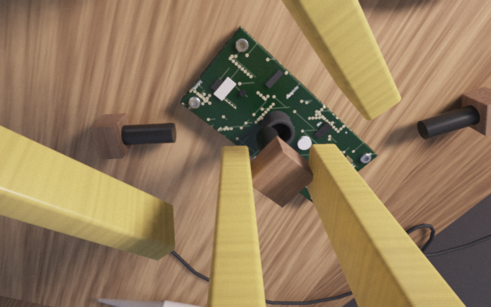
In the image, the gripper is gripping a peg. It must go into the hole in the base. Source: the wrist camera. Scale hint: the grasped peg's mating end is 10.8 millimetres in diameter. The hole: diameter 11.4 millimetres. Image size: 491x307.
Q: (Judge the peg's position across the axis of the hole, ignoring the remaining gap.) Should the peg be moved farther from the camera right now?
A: Yes

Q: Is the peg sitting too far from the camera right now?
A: No

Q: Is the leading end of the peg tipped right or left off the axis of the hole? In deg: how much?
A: 3 degrees left

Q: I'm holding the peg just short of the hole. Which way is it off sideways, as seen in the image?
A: Left.
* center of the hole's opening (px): (279, 134)
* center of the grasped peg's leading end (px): (267, 137)
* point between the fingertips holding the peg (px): (277, 166)
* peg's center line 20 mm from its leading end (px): (274, 156)
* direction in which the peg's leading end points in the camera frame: [-0.07, -0.45, 0.89]
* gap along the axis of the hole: 3 mm
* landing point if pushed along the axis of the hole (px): (266, 134)
